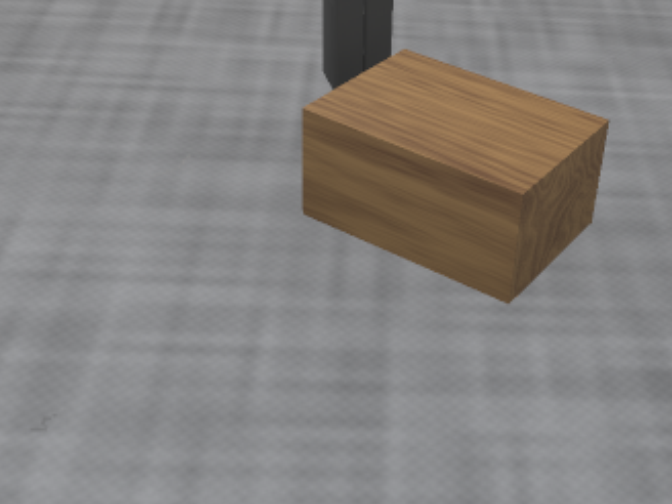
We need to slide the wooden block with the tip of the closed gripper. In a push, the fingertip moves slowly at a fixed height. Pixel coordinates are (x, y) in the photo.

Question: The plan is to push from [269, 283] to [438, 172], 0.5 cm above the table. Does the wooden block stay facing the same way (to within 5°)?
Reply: No
